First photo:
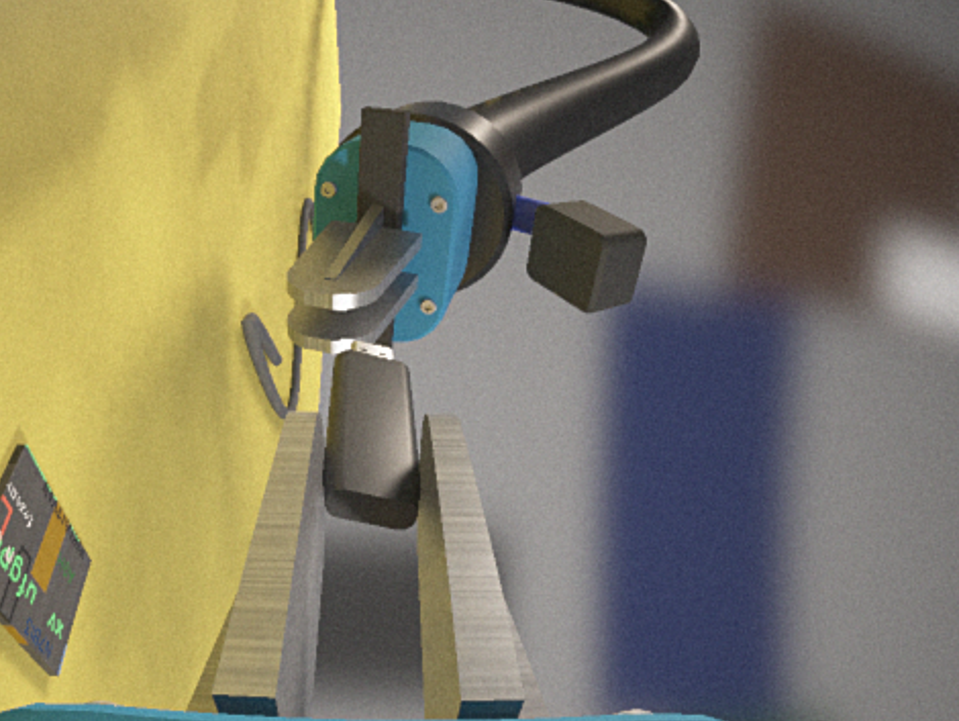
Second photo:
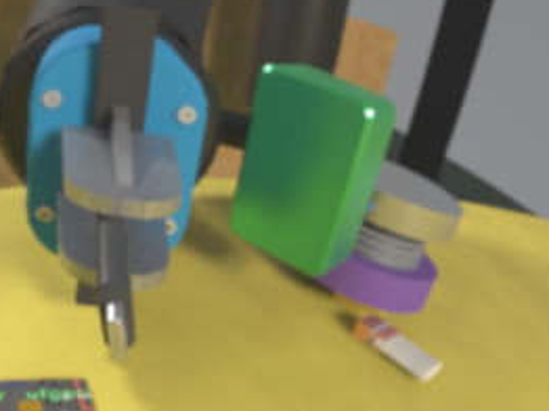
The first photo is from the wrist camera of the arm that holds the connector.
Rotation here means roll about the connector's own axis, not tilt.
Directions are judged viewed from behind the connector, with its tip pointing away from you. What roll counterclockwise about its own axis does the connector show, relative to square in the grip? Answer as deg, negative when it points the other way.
-15

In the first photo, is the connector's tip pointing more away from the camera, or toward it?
away

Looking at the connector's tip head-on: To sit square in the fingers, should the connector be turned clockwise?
yes
